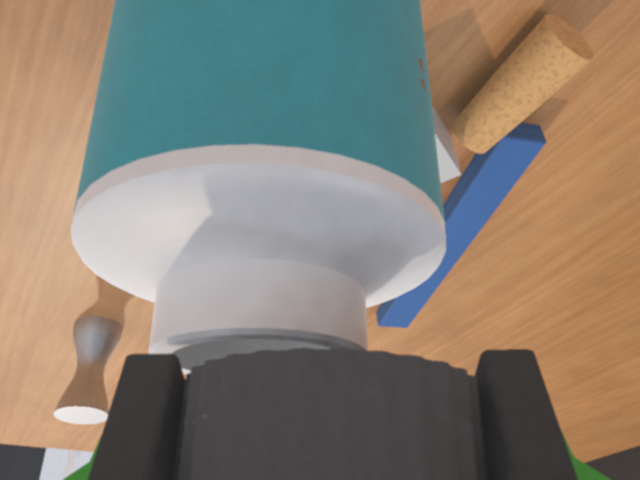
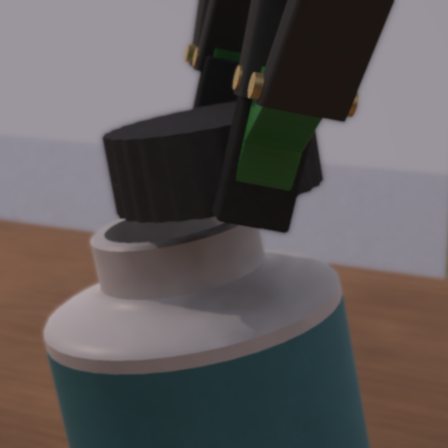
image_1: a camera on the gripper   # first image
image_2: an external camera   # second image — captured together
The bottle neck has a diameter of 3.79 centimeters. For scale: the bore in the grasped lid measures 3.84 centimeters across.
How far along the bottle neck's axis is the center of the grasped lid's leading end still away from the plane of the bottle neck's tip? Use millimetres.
6.1 mm
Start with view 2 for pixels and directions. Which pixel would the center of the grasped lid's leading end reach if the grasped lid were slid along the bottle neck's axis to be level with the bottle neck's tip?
[223, 223]
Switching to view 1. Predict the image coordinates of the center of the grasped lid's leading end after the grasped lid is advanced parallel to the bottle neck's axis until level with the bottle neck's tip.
[330, 347]
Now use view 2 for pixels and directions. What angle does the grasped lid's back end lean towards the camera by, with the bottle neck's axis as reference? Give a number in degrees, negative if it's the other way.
-2
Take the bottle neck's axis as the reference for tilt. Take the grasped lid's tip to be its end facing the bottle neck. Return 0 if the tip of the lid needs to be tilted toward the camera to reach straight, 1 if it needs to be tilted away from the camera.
1
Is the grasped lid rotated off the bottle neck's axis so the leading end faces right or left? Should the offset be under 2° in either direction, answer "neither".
neither
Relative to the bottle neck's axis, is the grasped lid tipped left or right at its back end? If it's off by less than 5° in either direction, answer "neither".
neither
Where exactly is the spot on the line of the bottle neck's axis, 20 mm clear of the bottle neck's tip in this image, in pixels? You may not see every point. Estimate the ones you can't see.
[153, 135]
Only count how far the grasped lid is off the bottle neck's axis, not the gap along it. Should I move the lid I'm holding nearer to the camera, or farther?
I should move it farther.
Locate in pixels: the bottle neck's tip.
[171, 221]
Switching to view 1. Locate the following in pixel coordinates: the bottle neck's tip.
[260, 361]
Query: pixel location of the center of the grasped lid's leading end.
[331, 386]
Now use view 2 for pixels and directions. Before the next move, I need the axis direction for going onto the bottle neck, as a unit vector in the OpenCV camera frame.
[0.22, 0.95, 0.21]
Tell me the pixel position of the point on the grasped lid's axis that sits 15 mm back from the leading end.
[206, 126]
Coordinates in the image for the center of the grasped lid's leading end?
[218, 195]
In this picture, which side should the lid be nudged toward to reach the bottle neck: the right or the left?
It should be nudged toward the left.
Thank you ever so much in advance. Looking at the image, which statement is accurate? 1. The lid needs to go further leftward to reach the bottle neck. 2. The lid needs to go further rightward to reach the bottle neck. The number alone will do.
1
